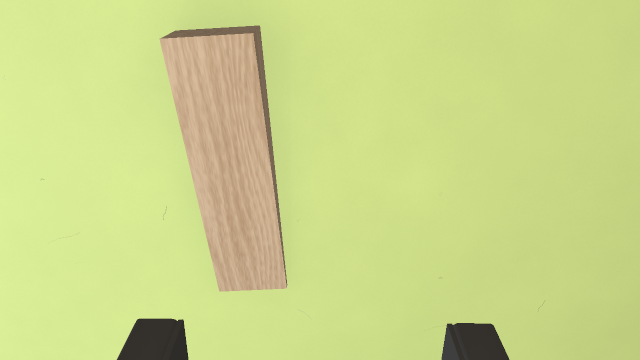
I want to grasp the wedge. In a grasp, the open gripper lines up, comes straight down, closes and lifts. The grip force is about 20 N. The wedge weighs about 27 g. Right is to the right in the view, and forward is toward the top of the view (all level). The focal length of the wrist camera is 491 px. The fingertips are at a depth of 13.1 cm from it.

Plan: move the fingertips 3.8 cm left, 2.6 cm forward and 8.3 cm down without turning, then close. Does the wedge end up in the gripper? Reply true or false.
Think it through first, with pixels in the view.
Open fingertips: [136, 143] and [307, 145]
Their height above the table: 0.9 cm
Way in: clear.
The fingers overlap it by 0.7 cm from their tips.
Width at the pads: 3.2 cm
Once gripped, the pads press on it head-on.
Weight: about 27 g
Center of mass: [230, 145], 0.1 cm horizontally from the middle of where it's gripped
The pads can hold that.
Answer: true

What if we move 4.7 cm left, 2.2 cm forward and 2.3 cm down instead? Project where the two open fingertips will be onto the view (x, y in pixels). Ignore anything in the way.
[37, 226] and [272, 229]

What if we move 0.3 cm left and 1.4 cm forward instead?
[167, 300] and [435, 304]

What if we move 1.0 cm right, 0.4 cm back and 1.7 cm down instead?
[234, 315] and [461, 318]
